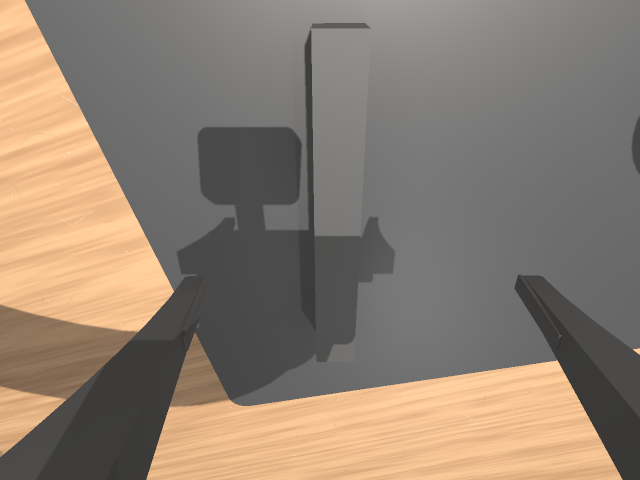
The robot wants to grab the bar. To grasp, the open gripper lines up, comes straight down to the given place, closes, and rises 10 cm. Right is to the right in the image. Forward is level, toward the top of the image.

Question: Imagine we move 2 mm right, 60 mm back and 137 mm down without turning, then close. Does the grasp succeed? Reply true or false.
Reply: true

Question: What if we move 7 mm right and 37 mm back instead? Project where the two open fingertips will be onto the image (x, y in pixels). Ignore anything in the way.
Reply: (251, 383) and (510, 382)

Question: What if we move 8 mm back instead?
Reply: (213, 306) and (508, 305)
